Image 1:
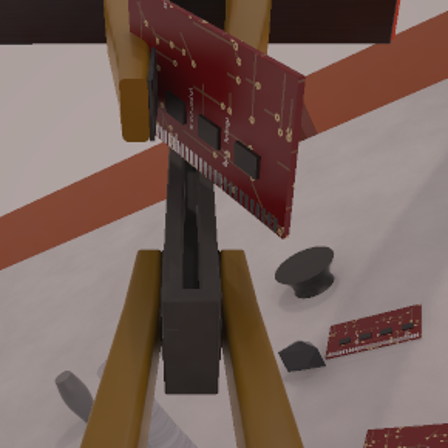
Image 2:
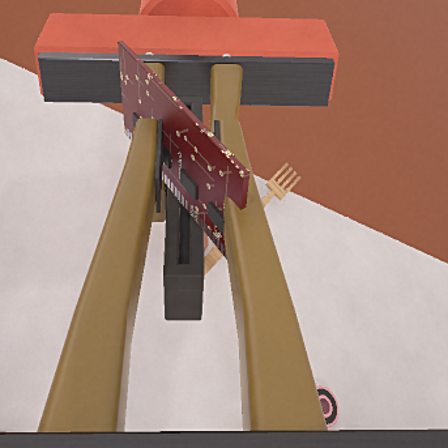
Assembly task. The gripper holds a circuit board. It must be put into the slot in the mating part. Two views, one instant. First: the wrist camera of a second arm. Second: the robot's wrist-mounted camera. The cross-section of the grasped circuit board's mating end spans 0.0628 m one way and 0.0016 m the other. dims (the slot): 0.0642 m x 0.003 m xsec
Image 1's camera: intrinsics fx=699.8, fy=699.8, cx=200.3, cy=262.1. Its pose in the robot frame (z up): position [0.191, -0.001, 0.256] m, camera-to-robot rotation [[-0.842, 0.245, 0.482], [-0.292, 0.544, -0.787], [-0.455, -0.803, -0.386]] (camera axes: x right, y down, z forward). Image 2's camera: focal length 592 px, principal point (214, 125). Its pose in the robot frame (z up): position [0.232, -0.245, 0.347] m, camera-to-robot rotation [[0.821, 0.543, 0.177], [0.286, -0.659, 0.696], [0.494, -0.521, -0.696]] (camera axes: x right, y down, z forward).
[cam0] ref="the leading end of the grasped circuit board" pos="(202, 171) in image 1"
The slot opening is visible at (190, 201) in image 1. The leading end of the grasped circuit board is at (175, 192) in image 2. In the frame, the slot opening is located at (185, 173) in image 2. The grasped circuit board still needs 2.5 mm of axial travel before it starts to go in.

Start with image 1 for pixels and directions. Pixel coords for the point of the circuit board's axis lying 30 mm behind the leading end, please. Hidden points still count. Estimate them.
(203, 46)
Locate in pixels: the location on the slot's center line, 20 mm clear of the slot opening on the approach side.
(190, 117)
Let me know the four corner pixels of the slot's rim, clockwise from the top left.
(184, 140), (196, 140), (199, 287), (183, 287)
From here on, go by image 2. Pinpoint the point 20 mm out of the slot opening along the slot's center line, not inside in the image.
(186, 126)
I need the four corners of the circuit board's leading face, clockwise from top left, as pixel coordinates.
(126, 135), (130, 133), (237, 264), (232, 266)
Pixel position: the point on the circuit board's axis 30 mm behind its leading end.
(175, 113)
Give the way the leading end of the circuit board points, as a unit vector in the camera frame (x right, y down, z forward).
[-0.04, 0.76, 0.65]
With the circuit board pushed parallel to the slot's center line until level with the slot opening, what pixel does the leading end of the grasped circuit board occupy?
(175, 198)
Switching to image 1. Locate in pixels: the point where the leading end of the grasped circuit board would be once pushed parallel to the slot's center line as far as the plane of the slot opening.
(202, 180)
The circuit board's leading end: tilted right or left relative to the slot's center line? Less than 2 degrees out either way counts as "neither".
neither
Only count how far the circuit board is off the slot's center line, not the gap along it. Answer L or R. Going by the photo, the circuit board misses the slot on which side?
R
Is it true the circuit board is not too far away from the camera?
No
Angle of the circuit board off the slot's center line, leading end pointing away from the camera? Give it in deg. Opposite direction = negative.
+4
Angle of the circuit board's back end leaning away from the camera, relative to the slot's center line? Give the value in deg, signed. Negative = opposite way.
-4
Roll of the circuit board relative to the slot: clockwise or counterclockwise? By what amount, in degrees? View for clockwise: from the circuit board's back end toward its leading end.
Counterclockwise, 32 degrees
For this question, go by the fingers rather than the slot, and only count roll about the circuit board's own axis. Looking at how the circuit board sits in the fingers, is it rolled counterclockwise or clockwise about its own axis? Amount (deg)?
Counterclockwise, 32 degrees
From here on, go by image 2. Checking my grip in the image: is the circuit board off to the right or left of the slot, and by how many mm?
Left, 3 mm
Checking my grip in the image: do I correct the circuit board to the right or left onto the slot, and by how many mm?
Right, 3 mm
